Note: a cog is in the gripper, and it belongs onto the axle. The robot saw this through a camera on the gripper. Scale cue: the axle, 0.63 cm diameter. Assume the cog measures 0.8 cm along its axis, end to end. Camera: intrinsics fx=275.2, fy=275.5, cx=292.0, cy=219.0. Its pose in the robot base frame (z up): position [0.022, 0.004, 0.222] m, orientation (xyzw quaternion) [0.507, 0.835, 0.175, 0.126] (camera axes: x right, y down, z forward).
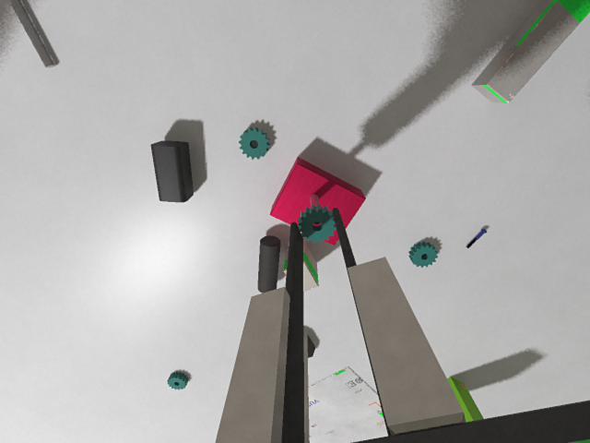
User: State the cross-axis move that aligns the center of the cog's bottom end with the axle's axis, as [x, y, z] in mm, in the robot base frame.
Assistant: [0.0, 0.0, 0.0]
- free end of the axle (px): (316, 220)

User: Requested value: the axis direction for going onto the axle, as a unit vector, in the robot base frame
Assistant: [0.00, 0.00, -1.00]
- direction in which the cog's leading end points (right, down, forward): [0.03, -0.42, 0.91]
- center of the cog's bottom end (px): (316, 221)
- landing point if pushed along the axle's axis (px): (316, 220)
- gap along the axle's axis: 0.001 m
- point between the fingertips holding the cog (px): (317, 224)

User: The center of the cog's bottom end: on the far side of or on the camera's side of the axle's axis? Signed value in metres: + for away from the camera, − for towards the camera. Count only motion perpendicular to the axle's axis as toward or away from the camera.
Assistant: 0.000
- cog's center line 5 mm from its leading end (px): (317, 224)
